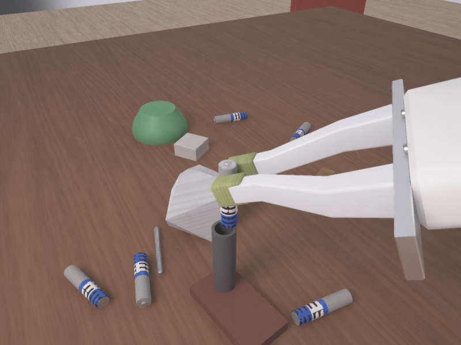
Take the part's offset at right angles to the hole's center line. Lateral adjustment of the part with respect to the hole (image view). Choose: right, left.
Left

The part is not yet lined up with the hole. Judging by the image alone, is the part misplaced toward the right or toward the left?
Toward the right

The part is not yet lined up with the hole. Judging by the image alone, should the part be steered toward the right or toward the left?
Toward the left

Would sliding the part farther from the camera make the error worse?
No

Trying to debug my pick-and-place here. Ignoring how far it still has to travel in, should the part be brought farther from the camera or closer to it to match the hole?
Farther
